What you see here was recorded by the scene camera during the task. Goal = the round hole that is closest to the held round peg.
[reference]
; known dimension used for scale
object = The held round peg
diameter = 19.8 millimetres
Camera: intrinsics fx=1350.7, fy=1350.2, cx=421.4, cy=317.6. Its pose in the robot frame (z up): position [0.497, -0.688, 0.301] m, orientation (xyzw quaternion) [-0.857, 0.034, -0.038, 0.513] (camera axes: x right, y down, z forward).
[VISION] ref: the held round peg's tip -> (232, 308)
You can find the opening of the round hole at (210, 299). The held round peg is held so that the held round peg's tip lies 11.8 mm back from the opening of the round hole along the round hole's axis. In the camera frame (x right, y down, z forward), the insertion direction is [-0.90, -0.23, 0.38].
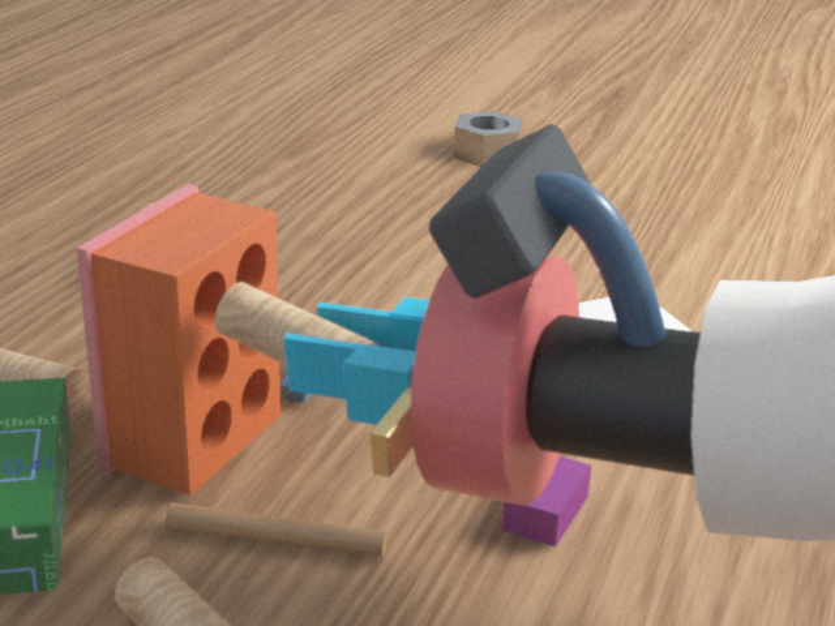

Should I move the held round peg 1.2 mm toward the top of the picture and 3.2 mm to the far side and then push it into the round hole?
Not yet. Swing the held round peg's back end 8.4° toward the top of the picture, pivoting on its tip. Then make that move, and push it straight in.
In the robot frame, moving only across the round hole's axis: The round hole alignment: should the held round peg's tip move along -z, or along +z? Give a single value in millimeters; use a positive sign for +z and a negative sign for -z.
-0.7
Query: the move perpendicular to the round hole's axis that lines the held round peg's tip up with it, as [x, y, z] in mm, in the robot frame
[1.8, 2.8, -0.7]
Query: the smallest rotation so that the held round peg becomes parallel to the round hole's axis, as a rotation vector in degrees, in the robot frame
[-4, -6, 5]
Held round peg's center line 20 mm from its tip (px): (278, 329)
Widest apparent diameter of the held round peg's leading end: 56 px
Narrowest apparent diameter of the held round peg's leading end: 29 px
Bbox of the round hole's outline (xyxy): [193, 271, 226, 326]
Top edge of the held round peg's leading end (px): (243, 282)
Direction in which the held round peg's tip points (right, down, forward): [-0.84, -0.37, 0.39]
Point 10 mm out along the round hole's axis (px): (233, 305)
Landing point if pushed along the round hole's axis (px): (204, 301)
